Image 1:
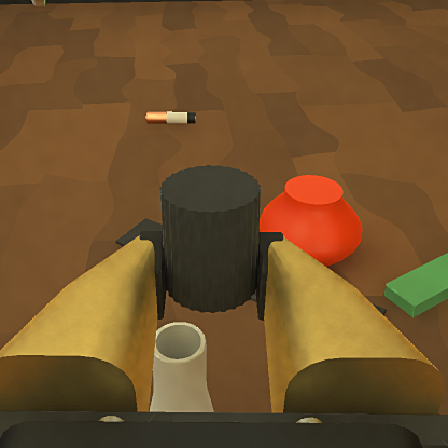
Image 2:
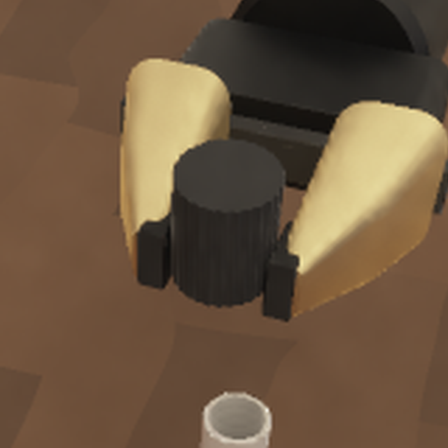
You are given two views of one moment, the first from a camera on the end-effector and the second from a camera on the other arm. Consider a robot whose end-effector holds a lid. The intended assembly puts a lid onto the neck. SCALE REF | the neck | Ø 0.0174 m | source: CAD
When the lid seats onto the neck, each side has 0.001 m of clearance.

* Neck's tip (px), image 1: (178,341)
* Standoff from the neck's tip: 3.49 cm
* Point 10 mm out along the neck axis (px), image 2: (239,391)
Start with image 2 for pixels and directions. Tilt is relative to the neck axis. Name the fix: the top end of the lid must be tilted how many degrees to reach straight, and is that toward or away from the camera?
3 degrees away from the camera
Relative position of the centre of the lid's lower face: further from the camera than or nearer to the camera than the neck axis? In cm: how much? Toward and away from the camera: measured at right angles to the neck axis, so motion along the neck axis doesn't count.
1.52 cm further
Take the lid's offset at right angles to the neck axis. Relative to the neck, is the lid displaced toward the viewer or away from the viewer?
Away from the viewer
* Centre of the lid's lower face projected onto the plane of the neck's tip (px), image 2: (214,371)
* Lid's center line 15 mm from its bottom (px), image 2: (225,221)
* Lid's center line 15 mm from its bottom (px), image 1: (210,233)
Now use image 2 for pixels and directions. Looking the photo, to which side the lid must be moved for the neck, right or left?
Right
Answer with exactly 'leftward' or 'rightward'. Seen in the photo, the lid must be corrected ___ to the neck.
rightward
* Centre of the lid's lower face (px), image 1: (211,281)
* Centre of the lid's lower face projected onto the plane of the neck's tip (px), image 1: (211,375)
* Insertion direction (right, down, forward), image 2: [0.01, 0.63, 0.78]
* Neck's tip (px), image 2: (237,417)
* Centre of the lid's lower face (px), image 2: (221,270)
